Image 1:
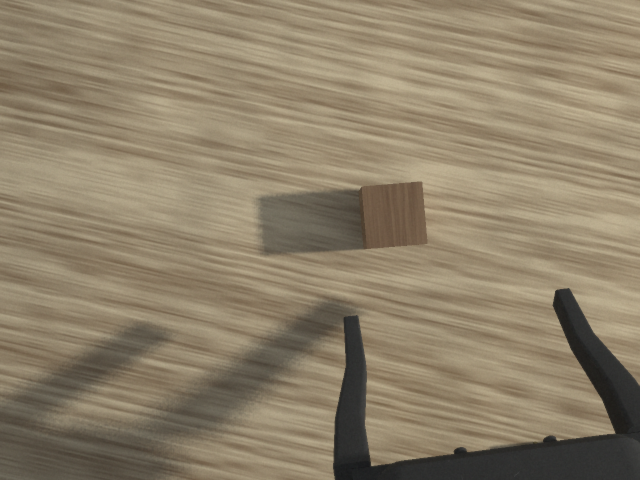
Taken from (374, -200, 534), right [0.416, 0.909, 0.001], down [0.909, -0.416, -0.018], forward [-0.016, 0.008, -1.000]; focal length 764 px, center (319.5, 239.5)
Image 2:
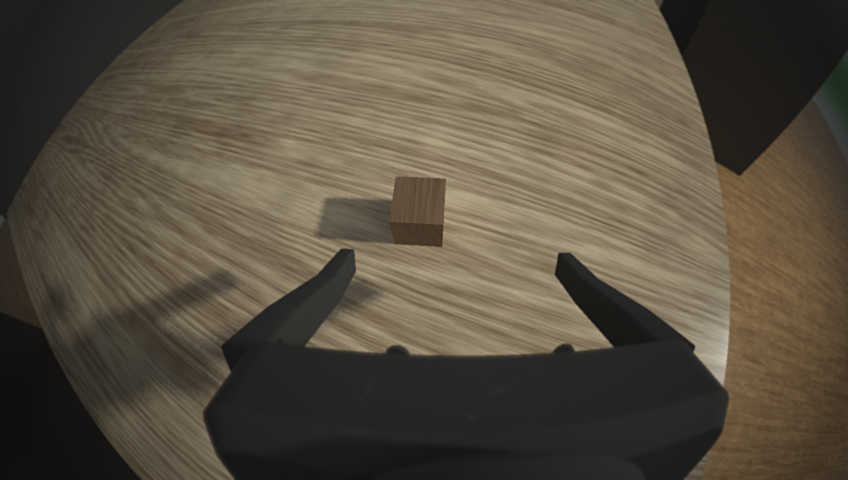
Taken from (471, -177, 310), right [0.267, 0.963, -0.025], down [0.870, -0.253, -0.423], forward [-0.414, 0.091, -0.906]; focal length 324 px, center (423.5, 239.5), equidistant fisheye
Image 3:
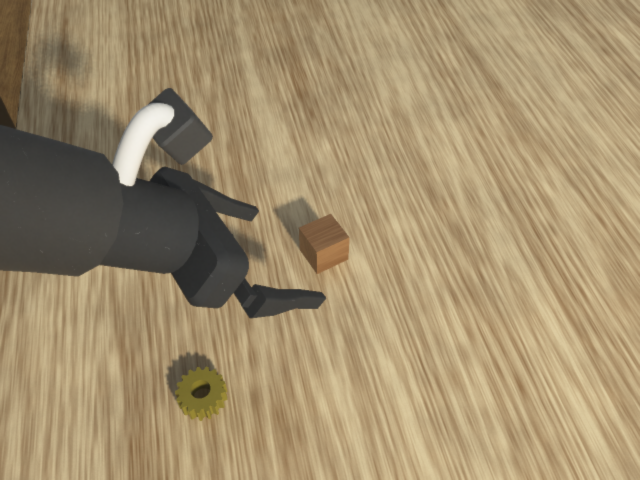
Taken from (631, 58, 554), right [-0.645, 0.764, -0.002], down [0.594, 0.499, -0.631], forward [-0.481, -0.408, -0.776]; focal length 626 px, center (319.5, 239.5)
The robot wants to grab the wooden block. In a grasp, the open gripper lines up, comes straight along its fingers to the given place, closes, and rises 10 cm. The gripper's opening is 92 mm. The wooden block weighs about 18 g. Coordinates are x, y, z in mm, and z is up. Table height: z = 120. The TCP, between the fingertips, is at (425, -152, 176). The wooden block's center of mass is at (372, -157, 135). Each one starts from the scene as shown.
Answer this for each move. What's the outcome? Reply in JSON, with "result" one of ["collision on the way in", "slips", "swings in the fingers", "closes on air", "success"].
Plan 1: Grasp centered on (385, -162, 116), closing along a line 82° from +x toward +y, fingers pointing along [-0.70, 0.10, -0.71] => {"result": "collision on the way in"}
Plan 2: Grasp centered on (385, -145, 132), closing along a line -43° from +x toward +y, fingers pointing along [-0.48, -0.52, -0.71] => {"result": "slips"}
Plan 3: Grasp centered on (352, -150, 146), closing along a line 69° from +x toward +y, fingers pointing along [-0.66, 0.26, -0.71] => {"result": "success"}
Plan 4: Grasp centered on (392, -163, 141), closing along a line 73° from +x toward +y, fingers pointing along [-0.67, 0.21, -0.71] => {"result": "closes on air"}
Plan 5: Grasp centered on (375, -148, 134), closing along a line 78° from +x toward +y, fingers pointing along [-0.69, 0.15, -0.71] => {"result": "success"}
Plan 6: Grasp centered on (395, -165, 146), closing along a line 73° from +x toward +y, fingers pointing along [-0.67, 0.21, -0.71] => {"result": "closes on air"}
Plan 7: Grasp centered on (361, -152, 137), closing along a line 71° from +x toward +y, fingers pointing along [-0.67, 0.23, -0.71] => {"result": "success"}
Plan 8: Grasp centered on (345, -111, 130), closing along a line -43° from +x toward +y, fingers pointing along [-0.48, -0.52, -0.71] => {"result": "collision on the way in"}
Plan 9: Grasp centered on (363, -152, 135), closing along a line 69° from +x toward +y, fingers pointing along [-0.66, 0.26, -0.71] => {"result": "success"}
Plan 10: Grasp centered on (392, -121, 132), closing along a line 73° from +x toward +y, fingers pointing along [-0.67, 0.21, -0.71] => {"result": "collision on the way in"}
